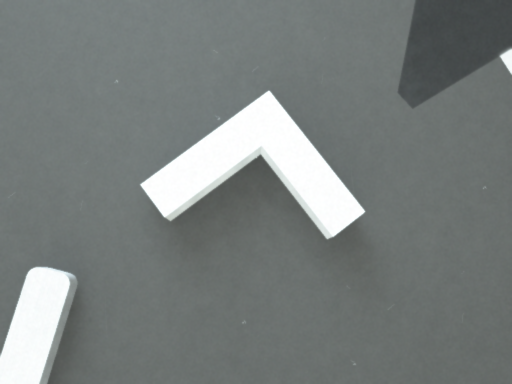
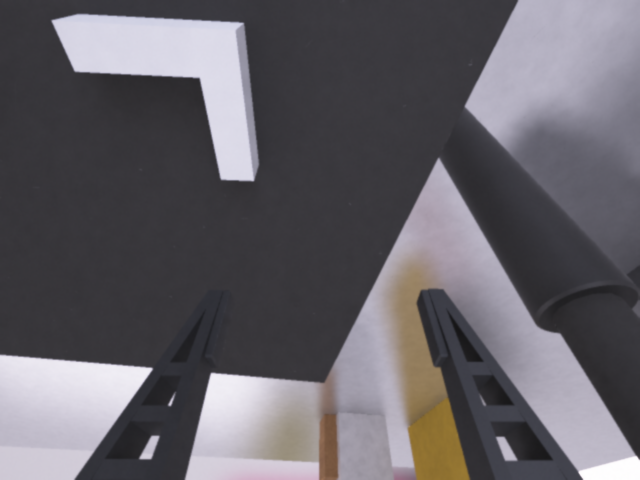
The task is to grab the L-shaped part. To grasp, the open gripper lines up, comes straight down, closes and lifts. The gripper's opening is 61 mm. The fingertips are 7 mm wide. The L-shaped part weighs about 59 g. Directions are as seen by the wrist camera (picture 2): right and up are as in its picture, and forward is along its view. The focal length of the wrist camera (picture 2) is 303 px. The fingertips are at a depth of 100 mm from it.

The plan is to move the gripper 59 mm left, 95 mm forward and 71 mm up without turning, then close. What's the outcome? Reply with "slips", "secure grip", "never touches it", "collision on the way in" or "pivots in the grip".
secure grip

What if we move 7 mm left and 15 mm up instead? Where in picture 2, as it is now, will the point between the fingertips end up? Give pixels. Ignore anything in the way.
(303, 252)

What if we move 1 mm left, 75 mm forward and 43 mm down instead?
(321, 346)

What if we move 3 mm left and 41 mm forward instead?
(317, 279)

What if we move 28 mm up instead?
(325, 211)

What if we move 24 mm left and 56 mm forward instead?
(276, 275)

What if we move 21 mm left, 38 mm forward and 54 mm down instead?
(277, 399)

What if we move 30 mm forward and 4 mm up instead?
(323, 274)

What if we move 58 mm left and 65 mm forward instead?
(215, 274)
